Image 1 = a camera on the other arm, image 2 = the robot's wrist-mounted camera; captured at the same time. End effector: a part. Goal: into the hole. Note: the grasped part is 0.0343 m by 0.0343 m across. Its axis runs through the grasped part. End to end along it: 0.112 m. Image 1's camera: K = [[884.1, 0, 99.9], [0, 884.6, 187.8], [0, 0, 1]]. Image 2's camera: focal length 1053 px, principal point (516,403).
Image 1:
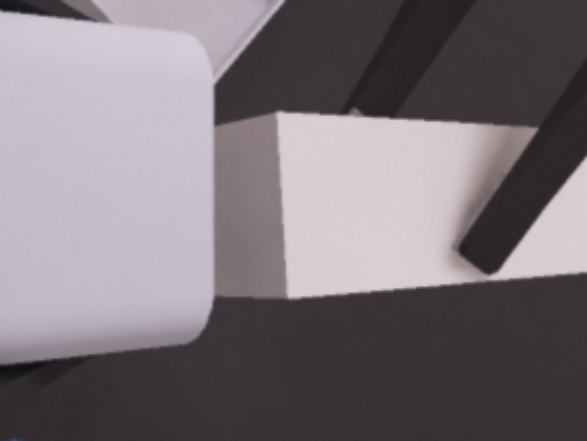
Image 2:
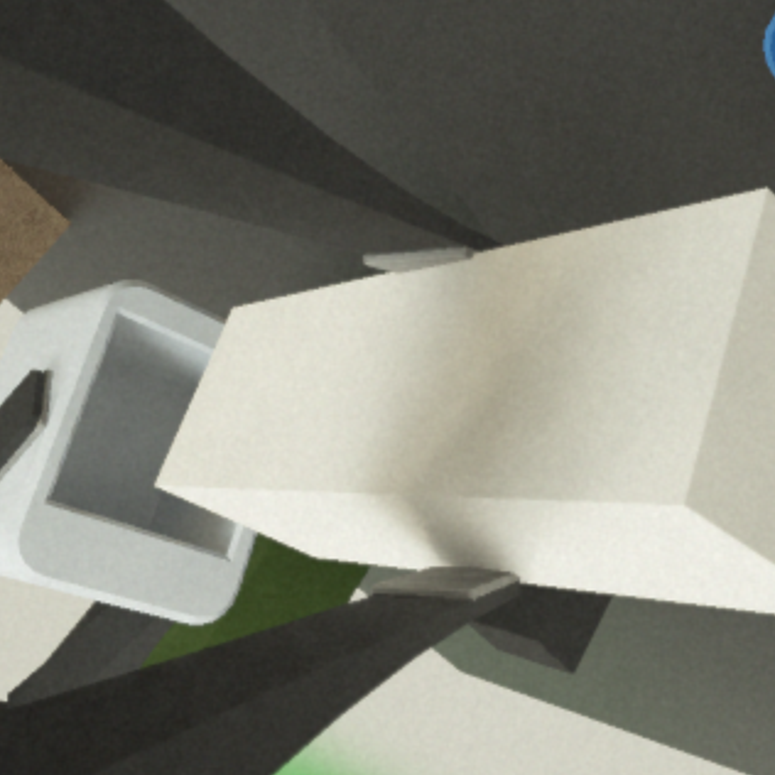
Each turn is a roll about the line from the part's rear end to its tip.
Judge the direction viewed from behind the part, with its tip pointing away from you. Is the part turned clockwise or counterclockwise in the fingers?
clockwise
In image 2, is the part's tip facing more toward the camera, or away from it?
away
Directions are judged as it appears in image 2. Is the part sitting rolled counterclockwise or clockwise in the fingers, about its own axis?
clockwise
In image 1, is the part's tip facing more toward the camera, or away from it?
toward
